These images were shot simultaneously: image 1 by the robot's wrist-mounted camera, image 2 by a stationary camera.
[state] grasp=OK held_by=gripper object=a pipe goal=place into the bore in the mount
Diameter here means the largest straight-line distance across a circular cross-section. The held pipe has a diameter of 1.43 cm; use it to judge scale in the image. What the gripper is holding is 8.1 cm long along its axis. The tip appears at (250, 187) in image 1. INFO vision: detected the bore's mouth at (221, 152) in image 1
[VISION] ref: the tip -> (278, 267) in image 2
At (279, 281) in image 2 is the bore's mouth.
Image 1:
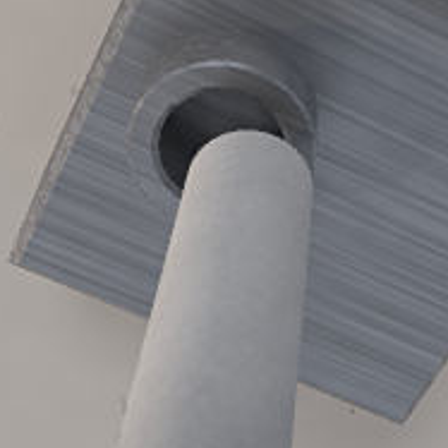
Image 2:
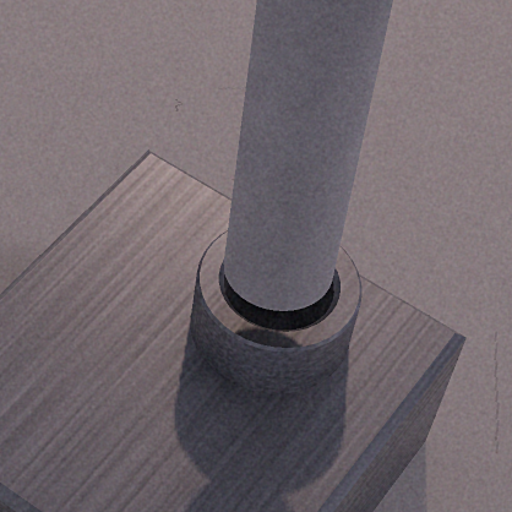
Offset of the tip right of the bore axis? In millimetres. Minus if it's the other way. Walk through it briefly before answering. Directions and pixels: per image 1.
Tip at (250, 187), bore at (221, 152)
Gap along the axis ≈ 7.5 mm
Pushed straight in, it lands at (253, 157)
Its miss has a component of 31.8 px right
Scale that way ≈ 8.49 px/mm
Offset = 31.8 / 8.49 = 3.7 mm
So: 3.7
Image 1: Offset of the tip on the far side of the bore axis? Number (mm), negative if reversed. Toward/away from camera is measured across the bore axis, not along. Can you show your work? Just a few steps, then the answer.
Image 1: tip at (250, 187), bore at (221, 152)
Image 2: tip at (278, 267), bore at (279, 281)
Let g be the gap along the axis, d the offset away from image 1's camera, and s the offset to the right in image 1
s ≈ 3.7 mm
In image 1 it looks 3.4 mm out along the axis: 0.45 g + 0.89 d - 0.03 s = 3.4
In image 2 it looks 1.7 mm out along the axis: 0.62 g + 0.07 d - 0.78 s = 1.7
Solving: g = 7.4 mm, d = 0.2 mm
So: 0.2
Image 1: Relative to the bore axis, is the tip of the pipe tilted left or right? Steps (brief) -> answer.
Tip at (250, 187)
30 mm back along its center line: (223, 343)
If it were straight, that would be at (235, 338)
The difference has a component of 11.4 px left
At about 10.79 px/mm, that's 11.4 / 10.79 = 1.1 mm
Its tail end leans asin(1.1 / 30) = 2° that way, so its tip points right
So: right
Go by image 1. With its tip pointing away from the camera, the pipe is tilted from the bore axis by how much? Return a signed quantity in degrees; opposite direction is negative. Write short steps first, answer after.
If it were straight, the pipe would be seen about 28° from end-on
It's seen about 29° from end-on
Its tail end leans 29 - 28 = 1° away from the camera, so its tip points toward the camera
So: -1
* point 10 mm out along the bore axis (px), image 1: (215, 191)
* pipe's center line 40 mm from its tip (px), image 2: (318, 32)
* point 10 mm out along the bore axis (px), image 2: (289, 235)
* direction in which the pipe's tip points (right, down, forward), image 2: [-0.04, 0.62, 0.79]
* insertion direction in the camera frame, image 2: [-0.06, 0.58, 0.81]
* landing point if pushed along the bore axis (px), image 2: (271, 302)
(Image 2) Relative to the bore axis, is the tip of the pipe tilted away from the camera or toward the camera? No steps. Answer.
toward
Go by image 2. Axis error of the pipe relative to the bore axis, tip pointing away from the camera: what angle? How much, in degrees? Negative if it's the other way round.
-2
